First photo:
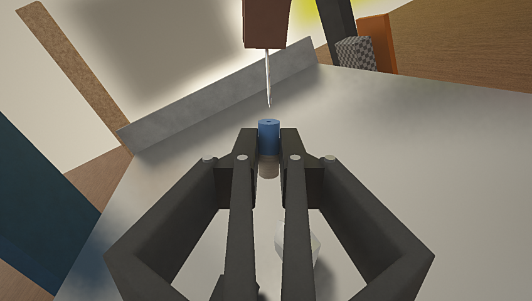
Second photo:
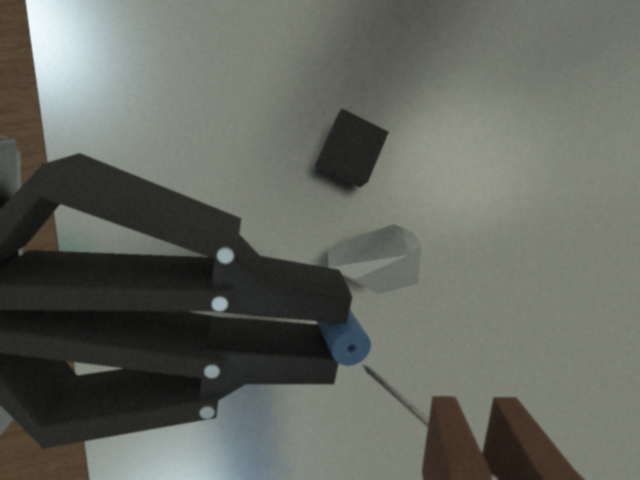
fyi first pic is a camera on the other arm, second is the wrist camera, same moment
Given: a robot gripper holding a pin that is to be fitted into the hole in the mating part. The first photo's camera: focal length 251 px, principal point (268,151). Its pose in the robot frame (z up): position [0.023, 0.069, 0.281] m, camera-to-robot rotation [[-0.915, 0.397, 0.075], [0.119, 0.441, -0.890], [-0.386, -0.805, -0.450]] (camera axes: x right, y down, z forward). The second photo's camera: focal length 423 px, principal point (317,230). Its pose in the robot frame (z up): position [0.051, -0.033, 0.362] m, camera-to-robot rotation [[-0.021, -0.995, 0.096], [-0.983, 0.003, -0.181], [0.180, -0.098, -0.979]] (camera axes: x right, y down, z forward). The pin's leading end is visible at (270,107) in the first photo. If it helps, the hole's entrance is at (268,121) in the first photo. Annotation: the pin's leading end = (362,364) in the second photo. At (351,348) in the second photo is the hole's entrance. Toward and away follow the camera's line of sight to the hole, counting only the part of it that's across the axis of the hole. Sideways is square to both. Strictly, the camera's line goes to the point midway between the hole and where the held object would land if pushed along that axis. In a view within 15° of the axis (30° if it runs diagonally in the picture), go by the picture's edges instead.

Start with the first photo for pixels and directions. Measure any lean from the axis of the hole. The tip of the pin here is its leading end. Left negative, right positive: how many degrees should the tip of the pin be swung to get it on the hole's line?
-3.5°

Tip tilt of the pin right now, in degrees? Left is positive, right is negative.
-3.5°

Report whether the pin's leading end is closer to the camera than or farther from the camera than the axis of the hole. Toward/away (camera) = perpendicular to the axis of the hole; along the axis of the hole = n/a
Farther

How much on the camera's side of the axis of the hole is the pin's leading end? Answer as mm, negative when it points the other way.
-1

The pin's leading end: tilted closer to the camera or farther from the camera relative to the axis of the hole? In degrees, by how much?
Closer, 15.6°

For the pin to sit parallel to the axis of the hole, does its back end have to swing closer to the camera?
Yes

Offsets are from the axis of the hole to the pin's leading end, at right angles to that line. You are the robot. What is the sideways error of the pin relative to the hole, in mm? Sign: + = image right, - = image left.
+1 mm

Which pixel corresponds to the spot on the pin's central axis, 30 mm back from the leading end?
(266,53)

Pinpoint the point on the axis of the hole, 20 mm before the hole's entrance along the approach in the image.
(268,86)

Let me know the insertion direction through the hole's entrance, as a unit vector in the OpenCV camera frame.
[0.00, 0.93, 0.38]

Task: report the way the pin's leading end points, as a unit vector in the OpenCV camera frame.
[0.06, 0.99, 0.12]

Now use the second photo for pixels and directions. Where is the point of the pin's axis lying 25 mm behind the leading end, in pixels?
(421,416)

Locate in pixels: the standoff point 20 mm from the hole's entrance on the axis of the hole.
(375,389)

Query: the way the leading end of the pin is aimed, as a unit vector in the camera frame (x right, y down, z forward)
[-0.50, -0.26, 0.83]

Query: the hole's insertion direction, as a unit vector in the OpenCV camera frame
[-0.24, -0.30, 0.92]

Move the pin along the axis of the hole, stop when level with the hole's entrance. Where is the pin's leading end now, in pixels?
(354,350)

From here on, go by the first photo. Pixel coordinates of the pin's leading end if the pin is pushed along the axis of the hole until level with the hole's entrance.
(269,121)
